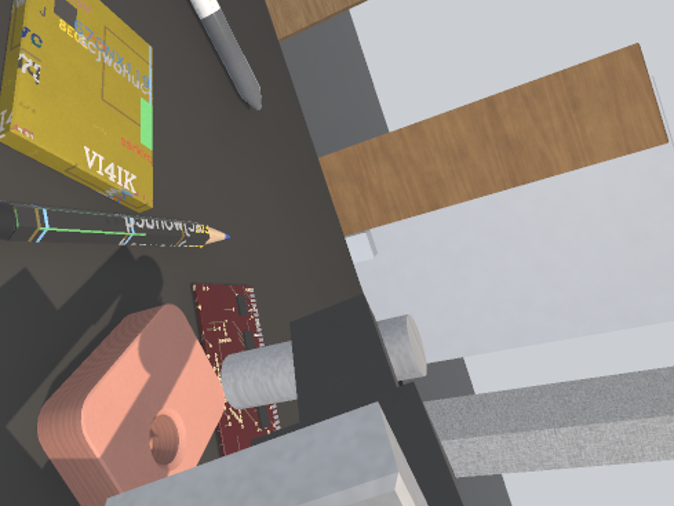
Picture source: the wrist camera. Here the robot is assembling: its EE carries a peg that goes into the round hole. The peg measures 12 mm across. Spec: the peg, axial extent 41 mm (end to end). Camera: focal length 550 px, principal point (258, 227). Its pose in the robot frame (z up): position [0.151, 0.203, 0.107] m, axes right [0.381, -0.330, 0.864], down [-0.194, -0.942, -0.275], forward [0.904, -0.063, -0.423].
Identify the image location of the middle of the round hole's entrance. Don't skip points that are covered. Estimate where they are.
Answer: (168, 438)
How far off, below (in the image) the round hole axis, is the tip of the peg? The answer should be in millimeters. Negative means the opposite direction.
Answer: -10.3
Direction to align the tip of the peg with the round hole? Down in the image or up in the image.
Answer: Down
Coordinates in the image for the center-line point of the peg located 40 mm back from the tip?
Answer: (413, 345)
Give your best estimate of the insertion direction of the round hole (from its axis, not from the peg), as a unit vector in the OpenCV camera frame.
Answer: [-0.86, 0.27, 0.42]
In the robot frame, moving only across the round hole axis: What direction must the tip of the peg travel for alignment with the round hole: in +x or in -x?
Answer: +x
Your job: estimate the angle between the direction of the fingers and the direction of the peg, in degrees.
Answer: 76°
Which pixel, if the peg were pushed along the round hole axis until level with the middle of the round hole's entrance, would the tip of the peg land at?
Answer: (138, 399)
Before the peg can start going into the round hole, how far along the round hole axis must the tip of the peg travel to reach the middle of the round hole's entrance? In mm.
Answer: 27.9 mm
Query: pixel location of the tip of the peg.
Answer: (235, 381)
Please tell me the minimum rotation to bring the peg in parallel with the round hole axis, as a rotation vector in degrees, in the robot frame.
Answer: [0, -2, 0]
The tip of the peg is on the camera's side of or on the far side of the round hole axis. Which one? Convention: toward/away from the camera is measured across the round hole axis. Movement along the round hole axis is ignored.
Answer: Camera's side
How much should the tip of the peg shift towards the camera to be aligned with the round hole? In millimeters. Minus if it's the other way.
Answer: -10.2
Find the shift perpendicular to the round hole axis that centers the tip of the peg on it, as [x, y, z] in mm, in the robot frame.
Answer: [5.4, -13.5, 0.0]
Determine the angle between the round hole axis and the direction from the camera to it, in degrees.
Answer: 52°
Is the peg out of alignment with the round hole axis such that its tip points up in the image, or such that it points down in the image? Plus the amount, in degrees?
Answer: Down, 1°
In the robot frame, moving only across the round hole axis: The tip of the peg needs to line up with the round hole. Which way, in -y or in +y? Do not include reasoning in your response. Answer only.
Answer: -y
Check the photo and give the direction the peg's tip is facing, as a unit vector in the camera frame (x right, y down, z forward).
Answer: [-0.88, 0.28, 0.39]
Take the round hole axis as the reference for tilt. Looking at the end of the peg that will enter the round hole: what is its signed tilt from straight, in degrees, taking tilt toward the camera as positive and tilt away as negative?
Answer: 2°
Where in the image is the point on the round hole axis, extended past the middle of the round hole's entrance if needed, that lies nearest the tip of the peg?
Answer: (264, 425)
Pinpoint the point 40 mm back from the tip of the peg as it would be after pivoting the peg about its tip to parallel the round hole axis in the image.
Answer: (412, 348)
